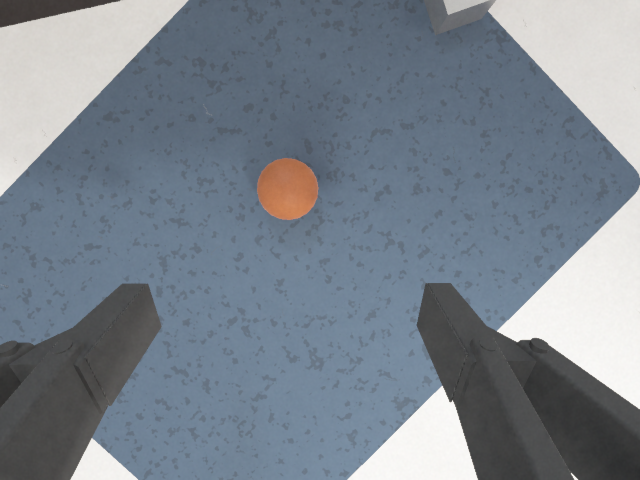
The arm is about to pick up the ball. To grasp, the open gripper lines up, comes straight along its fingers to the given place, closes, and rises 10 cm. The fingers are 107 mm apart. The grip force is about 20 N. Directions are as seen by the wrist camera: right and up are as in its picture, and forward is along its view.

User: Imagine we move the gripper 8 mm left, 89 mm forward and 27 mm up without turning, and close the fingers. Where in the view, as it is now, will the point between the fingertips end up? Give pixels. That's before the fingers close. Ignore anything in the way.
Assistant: (290, 239)

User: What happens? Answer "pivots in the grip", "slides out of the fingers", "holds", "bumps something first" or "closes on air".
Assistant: closes on air

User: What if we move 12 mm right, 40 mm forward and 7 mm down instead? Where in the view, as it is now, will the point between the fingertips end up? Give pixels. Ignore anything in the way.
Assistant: (318, 301)

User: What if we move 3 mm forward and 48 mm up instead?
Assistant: (290, 188)

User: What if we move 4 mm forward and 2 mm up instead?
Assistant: (290, 298)

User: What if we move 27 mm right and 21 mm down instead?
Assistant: (355, 356)
